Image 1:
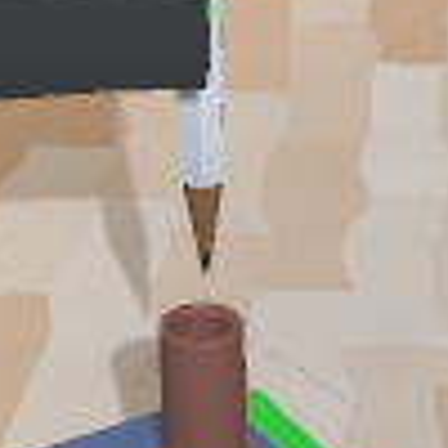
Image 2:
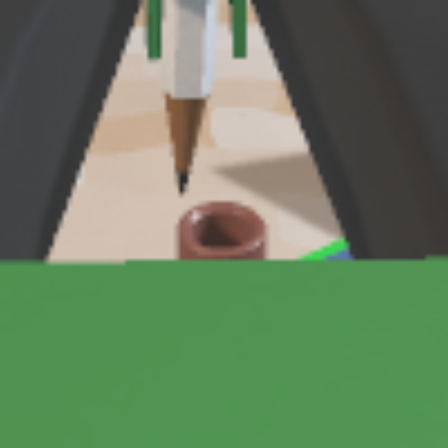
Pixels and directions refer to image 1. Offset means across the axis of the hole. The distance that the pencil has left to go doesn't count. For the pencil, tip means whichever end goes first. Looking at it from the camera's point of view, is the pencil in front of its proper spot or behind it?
behind

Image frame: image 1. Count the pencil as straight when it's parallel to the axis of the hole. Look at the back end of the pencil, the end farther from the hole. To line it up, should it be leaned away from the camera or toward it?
Away

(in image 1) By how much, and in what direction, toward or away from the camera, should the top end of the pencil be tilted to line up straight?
3° away from the camera

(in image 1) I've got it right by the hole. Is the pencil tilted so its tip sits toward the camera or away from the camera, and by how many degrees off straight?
Tip away from the camera, 3°
